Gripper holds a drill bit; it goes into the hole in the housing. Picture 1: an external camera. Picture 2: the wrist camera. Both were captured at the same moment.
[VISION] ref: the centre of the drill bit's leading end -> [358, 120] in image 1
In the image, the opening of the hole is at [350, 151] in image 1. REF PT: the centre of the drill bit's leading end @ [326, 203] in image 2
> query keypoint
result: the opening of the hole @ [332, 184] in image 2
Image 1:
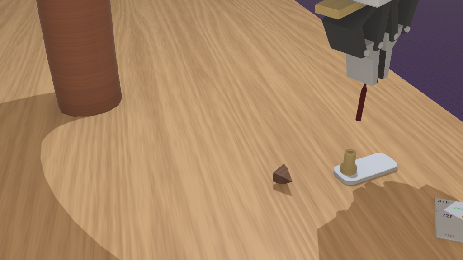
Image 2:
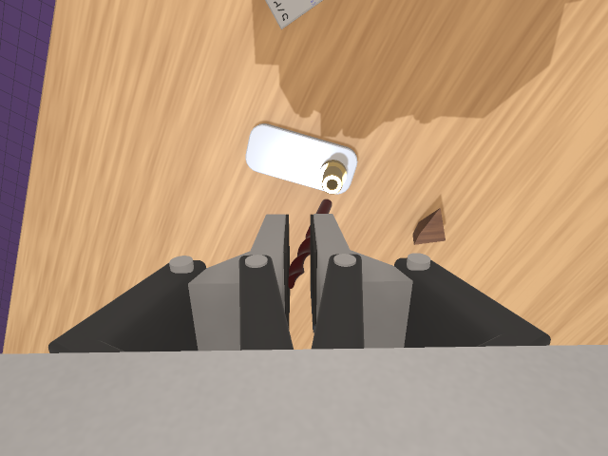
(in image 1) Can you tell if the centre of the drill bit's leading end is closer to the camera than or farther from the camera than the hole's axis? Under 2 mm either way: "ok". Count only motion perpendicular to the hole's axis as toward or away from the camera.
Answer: ok
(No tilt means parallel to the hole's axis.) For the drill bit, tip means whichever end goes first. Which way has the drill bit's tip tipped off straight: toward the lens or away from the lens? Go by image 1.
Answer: Toward the lens, by 7°.
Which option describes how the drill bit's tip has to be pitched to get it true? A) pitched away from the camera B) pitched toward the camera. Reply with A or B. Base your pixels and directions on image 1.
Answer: A
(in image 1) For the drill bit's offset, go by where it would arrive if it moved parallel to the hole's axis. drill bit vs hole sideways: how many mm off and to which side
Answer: 3 mm, right
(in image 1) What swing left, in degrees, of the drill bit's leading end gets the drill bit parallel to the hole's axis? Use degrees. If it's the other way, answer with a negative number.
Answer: -3
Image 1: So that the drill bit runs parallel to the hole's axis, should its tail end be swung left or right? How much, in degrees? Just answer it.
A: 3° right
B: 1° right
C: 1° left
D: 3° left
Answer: D
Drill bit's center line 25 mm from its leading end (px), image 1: [363, 90]
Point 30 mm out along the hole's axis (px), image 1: [354, 120]
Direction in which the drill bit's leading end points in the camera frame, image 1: [-0.06, 0.90, 0.42]
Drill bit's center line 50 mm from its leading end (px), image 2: [295, 273]
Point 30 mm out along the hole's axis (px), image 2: [330, 208]
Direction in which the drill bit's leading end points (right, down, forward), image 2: [0.22, -0.43, 0.88]
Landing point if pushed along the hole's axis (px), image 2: [329, 179]
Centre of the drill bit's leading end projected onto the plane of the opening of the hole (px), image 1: [353, 152]
